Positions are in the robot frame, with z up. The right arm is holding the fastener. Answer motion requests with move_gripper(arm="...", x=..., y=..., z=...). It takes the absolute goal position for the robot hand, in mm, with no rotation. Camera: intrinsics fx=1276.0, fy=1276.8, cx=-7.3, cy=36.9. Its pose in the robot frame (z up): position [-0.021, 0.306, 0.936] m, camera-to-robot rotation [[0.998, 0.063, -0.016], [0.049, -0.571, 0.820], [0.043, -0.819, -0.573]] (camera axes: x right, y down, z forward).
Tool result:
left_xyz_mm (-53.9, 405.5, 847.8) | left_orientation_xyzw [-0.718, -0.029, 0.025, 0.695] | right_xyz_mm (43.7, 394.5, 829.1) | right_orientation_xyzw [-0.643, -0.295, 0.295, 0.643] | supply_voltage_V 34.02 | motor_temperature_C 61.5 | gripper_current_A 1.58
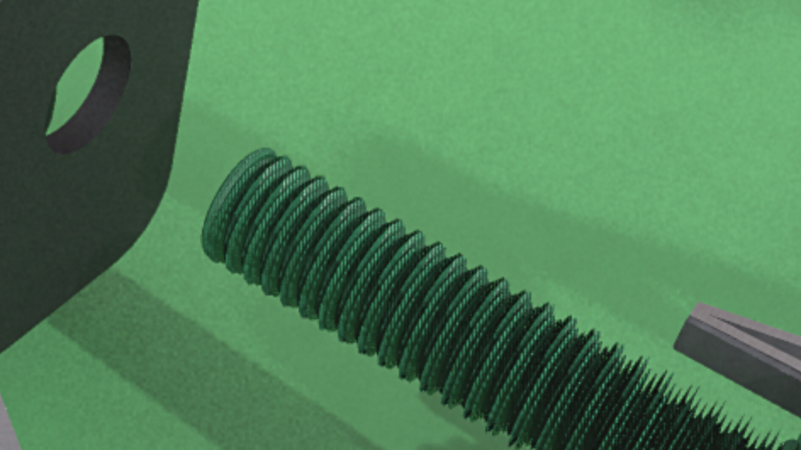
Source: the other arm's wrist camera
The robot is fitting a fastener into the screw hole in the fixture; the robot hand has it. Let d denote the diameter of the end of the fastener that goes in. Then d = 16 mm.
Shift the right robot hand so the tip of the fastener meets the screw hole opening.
move_gripper(arm="right", x=25.3, y=408.4, z=833.4)
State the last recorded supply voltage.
34.02 V
